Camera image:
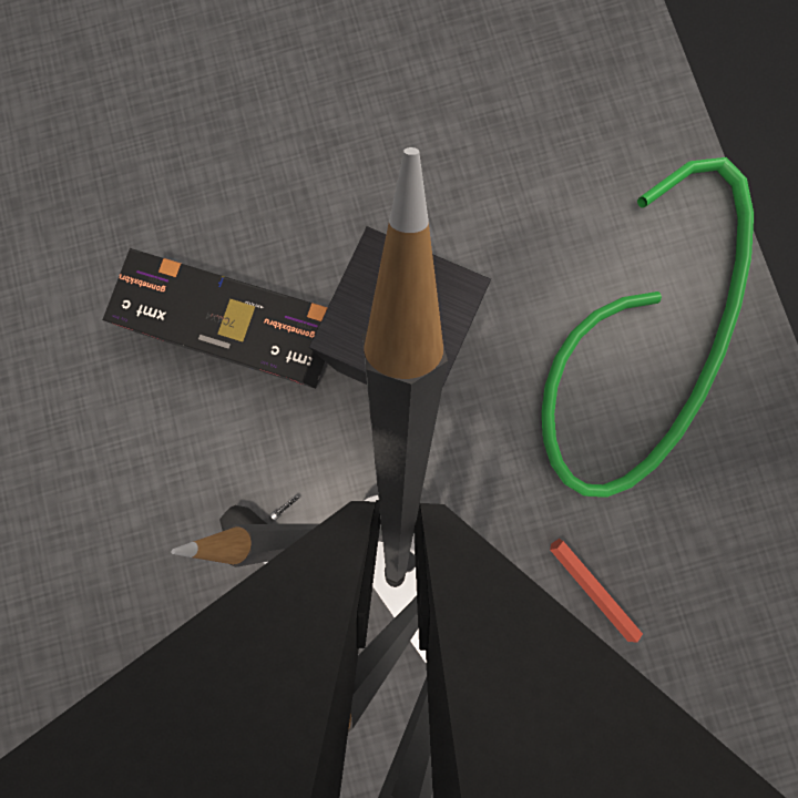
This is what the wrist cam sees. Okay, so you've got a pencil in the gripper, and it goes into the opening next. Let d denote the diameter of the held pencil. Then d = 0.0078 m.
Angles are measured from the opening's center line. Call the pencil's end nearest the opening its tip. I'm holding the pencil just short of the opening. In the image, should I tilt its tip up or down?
Up
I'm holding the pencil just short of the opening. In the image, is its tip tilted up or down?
Down
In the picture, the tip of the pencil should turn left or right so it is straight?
right
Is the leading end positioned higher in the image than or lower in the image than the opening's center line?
lower
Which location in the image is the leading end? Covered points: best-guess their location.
[395, 576]
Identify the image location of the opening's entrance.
[406, 561]
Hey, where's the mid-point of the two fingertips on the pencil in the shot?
[397, 511]
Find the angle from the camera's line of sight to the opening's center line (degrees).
13°
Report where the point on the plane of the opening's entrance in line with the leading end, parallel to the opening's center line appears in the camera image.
[406, 569]
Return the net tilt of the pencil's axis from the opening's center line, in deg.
20°
